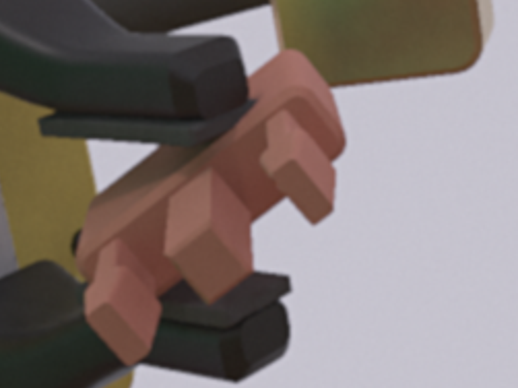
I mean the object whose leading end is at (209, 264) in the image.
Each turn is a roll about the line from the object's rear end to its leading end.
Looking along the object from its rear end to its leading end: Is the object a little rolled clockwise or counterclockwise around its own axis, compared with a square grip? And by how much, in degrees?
clockwise, 29°
